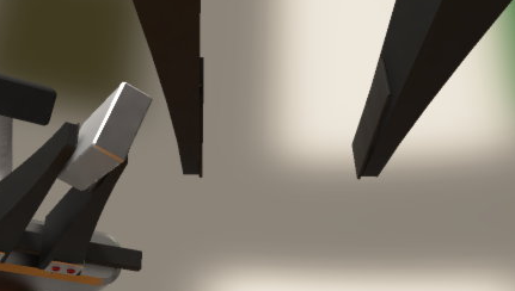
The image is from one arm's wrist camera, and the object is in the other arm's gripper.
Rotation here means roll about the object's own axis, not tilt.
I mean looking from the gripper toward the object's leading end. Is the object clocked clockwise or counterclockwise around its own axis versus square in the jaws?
Counterclockwise
